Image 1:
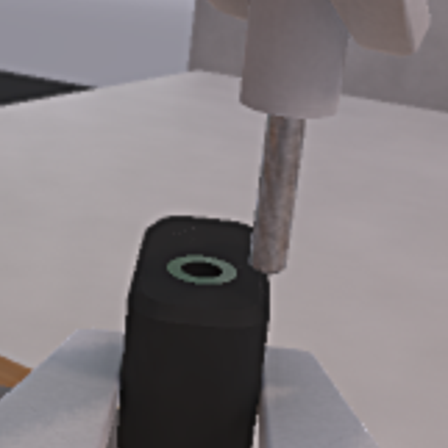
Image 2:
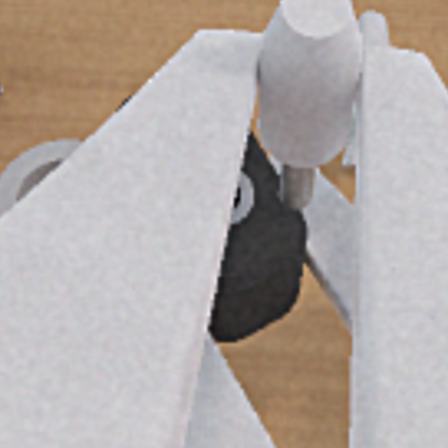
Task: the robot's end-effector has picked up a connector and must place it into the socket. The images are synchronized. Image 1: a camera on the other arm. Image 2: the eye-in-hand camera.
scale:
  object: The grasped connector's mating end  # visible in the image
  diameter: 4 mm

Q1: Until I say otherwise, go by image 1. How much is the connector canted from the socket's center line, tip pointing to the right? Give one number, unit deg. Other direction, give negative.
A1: 0

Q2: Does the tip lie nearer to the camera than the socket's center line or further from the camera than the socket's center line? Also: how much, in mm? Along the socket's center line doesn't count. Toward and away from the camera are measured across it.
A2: nearer, 5.5 mm
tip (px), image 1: (266, 269)
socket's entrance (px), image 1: (201, 270)
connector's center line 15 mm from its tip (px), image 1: (284, 134)
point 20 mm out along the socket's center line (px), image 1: (219, 97)
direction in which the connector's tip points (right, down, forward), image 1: [-0.11, 0.92, 0.38]
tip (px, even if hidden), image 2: (295, 196)
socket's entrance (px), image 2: (221, 195)
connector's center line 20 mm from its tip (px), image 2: (304, 117)
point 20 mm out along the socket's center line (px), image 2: (221, 118)
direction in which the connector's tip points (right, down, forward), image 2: [-0.09, 0.57, 0.82]
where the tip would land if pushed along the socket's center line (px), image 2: (294, 208)
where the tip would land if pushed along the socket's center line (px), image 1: (263, 297)

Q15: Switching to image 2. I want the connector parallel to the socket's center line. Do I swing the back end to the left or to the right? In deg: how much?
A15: 0°
